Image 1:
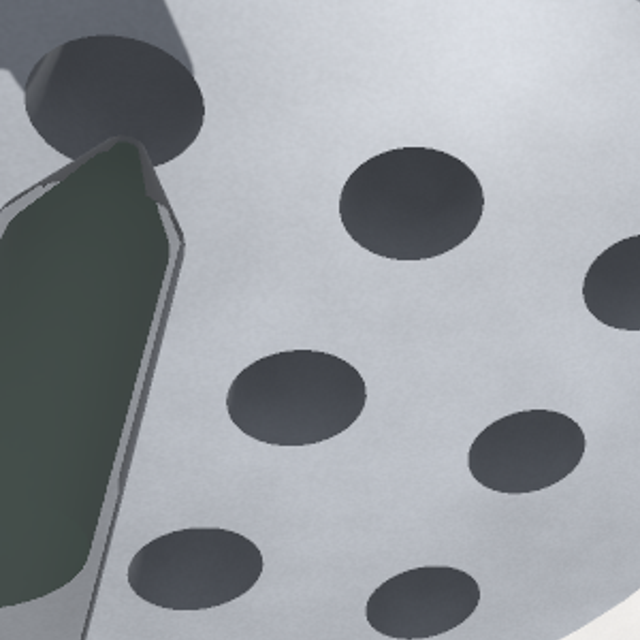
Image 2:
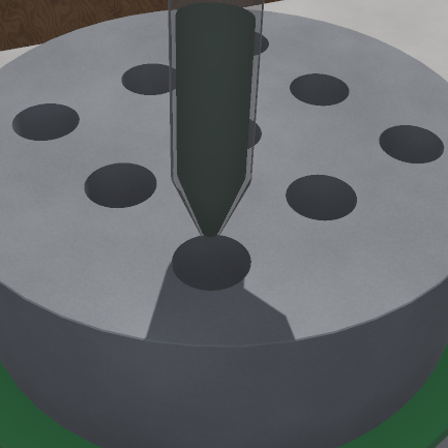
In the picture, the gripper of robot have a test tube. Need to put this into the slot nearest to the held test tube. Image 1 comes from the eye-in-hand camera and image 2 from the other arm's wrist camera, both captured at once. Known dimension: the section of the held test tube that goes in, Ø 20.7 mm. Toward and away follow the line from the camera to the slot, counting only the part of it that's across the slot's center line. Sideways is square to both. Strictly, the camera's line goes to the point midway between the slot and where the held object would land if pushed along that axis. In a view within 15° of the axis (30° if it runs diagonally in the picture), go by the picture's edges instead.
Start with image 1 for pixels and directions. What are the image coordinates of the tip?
(124, 150)
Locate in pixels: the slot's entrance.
(116, 105)
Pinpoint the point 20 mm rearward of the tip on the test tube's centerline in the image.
(86, 253)
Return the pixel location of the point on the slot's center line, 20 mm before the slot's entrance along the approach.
(75, 185)
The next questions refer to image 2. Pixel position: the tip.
(209, 234)
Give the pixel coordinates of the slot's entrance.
(211, 261)
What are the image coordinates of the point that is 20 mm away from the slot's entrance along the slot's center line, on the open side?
(210, 206)
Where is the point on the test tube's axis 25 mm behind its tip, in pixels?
(212, 154)
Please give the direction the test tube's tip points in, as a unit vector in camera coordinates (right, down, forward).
[-0.08, 0.76, 0.64]
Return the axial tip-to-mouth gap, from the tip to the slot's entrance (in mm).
6.6
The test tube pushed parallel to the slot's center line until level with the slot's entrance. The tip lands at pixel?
(210, 251)
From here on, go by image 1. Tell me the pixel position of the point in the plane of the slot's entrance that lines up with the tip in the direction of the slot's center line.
(135, 126)
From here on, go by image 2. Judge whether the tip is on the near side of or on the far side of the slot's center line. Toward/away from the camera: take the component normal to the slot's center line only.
far side
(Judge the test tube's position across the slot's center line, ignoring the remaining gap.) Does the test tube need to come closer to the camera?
Yes.
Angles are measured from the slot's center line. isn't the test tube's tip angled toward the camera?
yes
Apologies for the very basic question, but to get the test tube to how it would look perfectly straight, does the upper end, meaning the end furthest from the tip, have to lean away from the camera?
No
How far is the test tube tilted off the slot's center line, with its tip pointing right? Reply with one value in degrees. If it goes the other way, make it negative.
-2
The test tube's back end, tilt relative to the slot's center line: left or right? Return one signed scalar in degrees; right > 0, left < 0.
2
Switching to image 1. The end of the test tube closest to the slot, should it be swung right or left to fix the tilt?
It should be swung right.
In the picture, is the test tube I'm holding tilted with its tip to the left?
Yes
